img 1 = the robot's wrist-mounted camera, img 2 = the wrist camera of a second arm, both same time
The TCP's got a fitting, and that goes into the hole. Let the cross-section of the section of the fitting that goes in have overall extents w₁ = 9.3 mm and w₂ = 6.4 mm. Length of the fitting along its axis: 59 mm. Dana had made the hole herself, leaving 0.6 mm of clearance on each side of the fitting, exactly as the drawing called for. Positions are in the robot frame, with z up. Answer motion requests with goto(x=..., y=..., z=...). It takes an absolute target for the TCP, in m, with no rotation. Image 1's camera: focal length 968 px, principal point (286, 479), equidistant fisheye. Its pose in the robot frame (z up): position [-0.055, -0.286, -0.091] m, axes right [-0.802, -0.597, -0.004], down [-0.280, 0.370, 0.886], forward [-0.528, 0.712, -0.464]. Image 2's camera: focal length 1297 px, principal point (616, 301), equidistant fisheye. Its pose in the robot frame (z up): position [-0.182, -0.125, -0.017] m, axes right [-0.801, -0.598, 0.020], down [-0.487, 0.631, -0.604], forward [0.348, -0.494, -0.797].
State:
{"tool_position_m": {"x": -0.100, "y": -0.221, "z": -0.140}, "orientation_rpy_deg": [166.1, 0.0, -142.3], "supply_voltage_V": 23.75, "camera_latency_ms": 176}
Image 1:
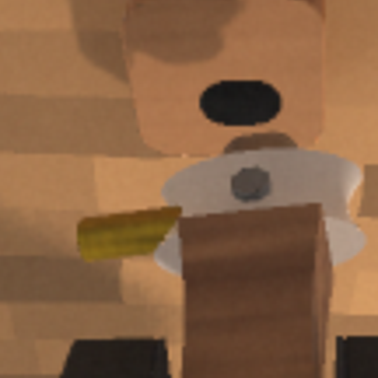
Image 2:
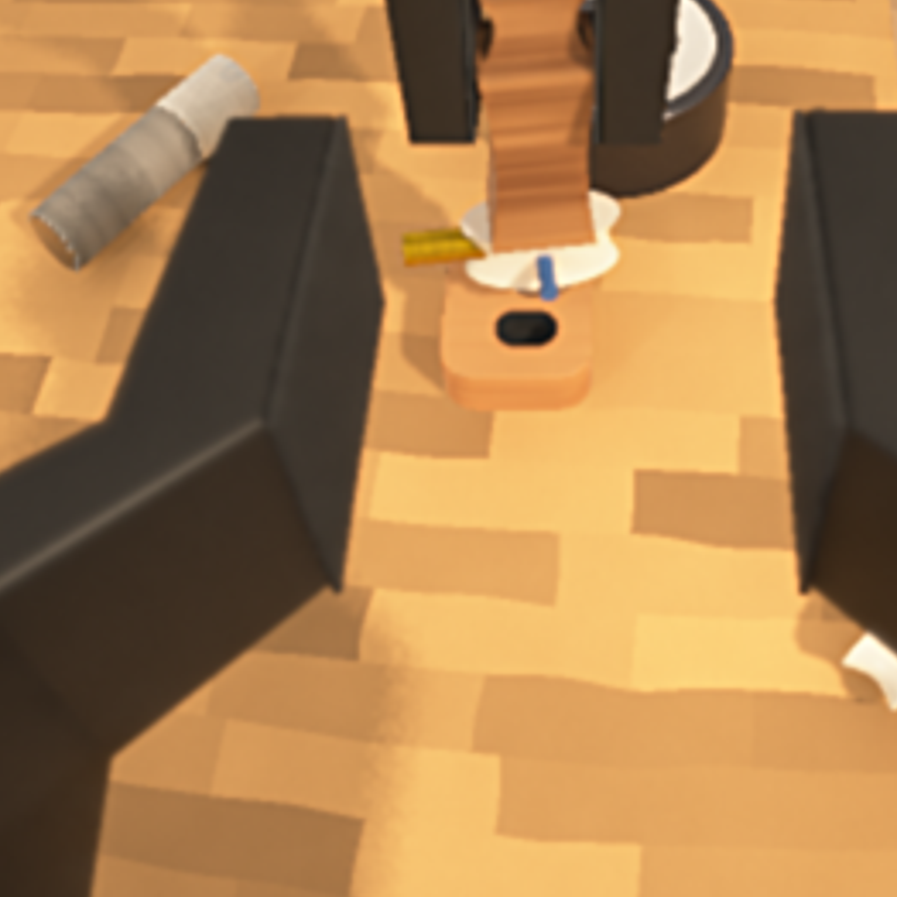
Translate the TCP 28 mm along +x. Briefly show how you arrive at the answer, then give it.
Now at {"x": -0.100, "y": -0.221, "z": -0.140}
Move by {"x": 0.028, "y": 0.000, "z": 0.000}
x: -0.100 + 0.028 = -0.072
y: -0.221 + 0.000 = -0.221
z: -0.140 + 0.000 = -0.140
Answer: goto(x=-0.072, y=-0.221, z=-0.140)
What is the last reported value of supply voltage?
23.75 V
